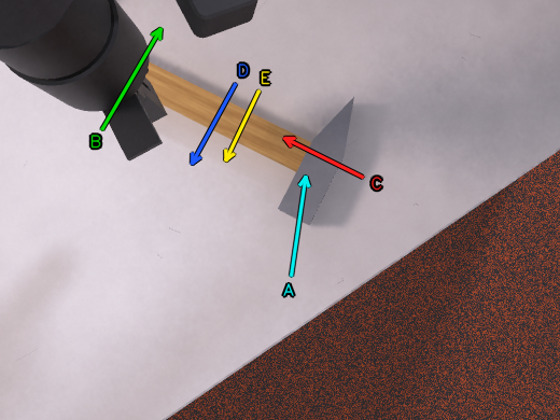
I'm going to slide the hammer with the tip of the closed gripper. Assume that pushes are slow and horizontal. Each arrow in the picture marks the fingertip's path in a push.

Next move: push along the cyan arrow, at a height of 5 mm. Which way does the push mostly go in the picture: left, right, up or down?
up

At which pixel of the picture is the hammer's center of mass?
(306, 162)

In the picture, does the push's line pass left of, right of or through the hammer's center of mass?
Through it

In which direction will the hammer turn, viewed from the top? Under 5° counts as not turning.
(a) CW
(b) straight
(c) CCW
b
